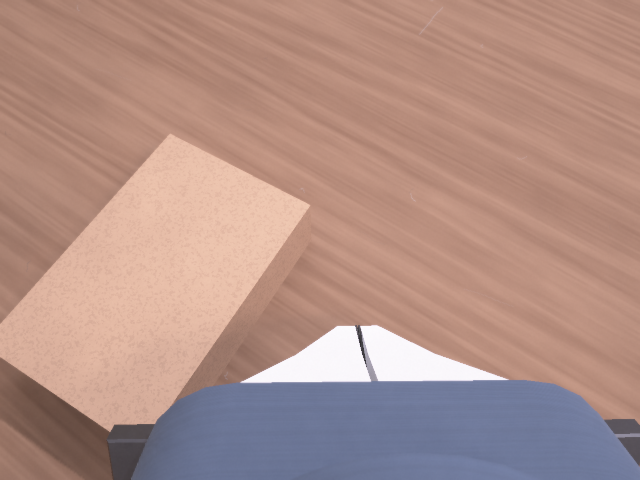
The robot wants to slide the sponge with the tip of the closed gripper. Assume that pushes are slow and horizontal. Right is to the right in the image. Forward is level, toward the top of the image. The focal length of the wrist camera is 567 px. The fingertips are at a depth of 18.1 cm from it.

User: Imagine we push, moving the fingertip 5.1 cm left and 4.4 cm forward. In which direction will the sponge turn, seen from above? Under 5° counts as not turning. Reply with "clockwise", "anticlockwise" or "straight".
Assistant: anticlockwise

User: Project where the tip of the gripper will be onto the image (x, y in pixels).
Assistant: (210, 213)

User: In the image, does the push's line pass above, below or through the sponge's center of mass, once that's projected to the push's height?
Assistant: Above it
